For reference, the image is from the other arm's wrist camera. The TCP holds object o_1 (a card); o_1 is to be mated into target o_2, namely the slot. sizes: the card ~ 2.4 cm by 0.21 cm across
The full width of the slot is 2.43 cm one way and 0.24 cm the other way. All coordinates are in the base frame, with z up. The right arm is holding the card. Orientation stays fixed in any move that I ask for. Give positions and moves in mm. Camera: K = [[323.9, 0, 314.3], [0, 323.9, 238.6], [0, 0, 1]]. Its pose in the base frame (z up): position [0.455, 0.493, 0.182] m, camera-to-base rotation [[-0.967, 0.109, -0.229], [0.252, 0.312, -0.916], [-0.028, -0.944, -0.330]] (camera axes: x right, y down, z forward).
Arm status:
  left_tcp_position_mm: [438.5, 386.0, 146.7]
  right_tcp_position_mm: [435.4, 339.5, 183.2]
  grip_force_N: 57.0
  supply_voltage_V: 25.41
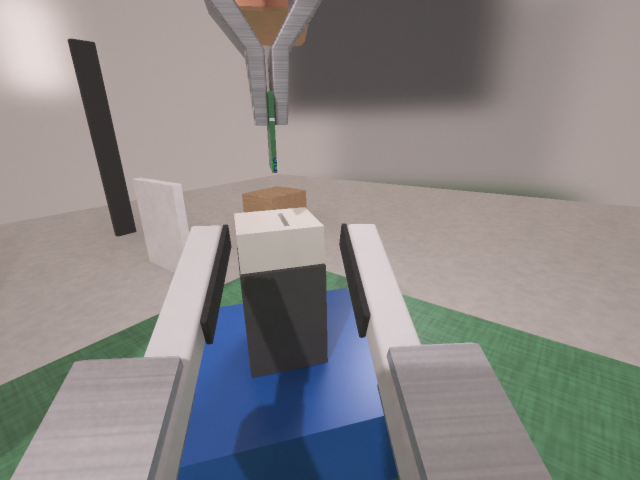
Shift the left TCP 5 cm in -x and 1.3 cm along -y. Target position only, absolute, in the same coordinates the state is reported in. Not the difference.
[388.5, 373.0, 146.7]
